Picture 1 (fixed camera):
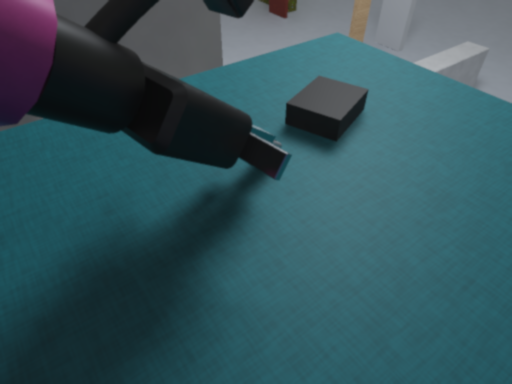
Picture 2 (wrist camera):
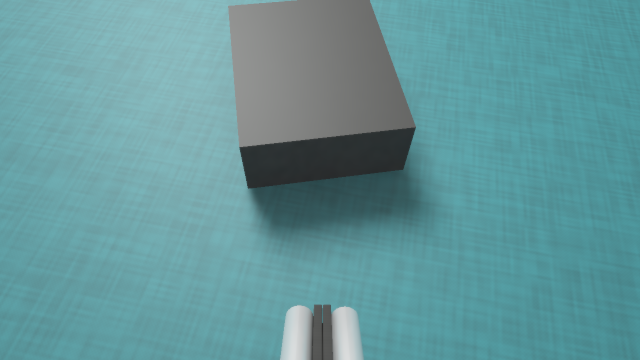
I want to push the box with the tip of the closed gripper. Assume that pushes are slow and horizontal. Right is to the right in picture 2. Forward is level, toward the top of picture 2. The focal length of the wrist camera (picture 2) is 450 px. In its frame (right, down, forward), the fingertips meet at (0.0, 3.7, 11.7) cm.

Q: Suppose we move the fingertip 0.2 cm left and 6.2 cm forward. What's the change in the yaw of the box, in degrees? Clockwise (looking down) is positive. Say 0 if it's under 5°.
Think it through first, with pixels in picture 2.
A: The push goes from (321, 323) to (316, 137).
In picture 2, it goes mostly up.
The center of mass is at (312, 84).
The push's line passes through the center of mass.
Pushing up, through the center of mass, slides it with almost no turn.
Answer: 0

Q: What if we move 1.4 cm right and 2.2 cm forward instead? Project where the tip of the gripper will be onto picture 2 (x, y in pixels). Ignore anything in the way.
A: (370, 245)
